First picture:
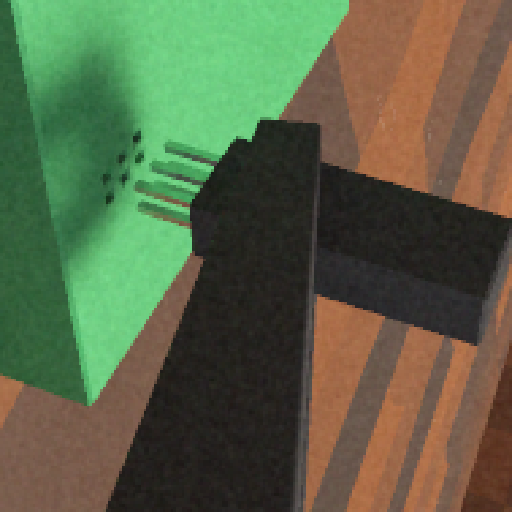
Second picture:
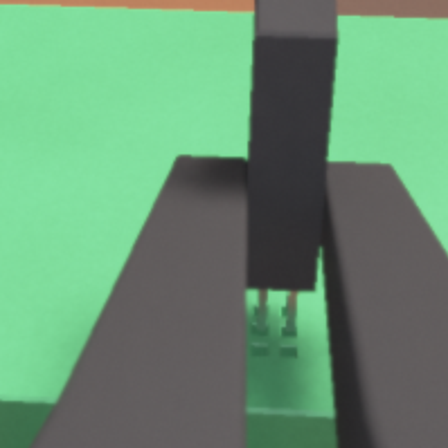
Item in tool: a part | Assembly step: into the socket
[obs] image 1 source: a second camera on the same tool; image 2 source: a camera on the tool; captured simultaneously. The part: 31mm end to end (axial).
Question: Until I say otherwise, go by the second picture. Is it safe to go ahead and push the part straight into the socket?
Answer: Yes. It's lined up and straight, so slide it straight in.
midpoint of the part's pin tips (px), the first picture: (153, 175)
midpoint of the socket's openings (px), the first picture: (124, 167)
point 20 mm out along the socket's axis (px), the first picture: (336, 233)
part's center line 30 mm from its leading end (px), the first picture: (481, 277)
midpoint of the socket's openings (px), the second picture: (274, 330)
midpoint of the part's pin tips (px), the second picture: (275, 307)
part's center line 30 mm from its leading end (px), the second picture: (294, 19)
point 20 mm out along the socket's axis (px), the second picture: (286, 154)
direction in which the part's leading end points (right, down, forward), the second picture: [0.01, 0.80, 0.60]
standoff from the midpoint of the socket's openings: 2.8 mm
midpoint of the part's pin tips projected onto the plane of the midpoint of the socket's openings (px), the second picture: (274, 329)
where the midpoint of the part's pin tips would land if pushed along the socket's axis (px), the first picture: (124, 166)
